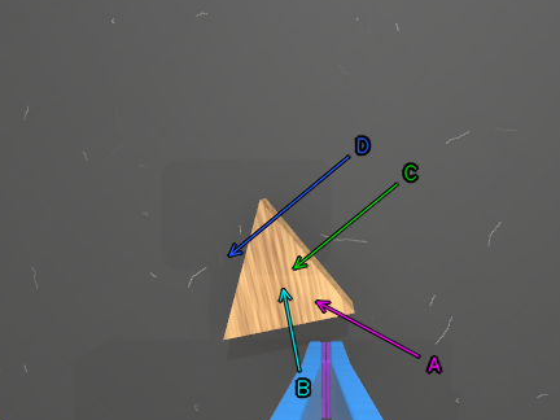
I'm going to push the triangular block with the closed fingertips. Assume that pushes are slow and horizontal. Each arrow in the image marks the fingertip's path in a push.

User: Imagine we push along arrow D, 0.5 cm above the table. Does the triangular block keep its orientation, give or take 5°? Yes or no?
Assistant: No
